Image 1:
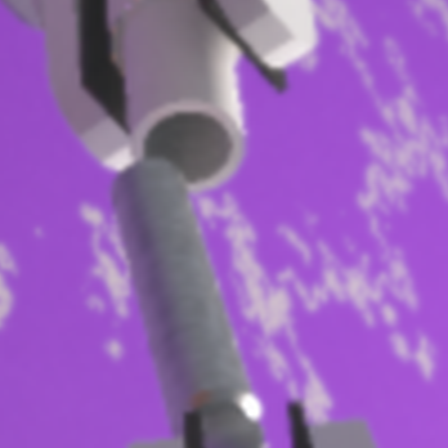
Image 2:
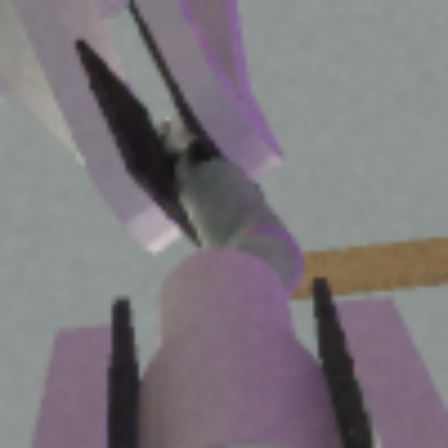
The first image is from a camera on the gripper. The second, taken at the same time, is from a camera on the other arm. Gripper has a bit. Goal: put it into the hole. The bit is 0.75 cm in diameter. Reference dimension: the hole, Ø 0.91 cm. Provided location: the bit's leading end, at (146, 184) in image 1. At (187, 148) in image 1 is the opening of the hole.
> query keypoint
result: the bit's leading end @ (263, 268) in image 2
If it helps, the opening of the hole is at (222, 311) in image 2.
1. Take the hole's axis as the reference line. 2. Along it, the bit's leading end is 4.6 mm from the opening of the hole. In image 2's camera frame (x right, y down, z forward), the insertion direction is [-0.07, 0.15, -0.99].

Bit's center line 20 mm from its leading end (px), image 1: (185, 319)
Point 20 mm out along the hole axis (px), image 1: (201, 276)
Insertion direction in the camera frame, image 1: [0.01, -0.55, 0.84]
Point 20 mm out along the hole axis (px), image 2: (213, 236)
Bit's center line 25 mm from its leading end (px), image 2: (226, 209)
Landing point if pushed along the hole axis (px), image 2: (266, 286)
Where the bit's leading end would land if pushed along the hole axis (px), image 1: (144, 156)
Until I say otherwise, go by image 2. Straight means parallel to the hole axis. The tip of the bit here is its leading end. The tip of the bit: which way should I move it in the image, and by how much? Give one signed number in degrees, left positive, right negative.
5.6°
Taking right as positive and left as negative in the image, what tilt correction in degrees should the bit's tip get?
-5.6°
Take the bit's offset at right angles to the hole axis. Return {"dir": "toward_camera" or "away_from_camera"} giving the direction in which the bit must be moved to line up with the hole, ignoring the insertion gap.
{"dir": "away_from_camera"}
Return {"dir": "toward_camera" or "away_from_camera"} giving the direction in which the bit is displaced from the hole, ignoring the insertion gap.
{"dir": "toward_camera"}
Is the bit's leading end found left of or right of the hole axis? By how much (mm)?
Right, 4 mm
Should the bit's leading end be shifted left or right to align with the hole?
Left
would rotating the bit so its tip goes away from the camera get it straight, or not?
yes
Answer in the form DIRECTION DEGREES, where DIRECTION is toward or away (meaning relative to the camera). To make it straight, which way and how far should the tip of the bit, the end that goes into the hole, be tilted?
away 5.0
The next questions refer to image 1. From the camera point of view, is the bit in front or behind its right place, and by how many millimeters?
Behind, 1 mm
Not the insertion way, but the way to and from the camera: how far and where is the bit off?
1 mm too far from the camera
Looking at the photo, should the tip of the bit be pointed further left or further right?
It should be pointed further right.
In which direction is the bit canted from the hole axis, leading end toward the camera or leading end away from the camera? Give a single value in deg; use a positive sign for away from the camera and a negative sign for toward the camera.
-1.4
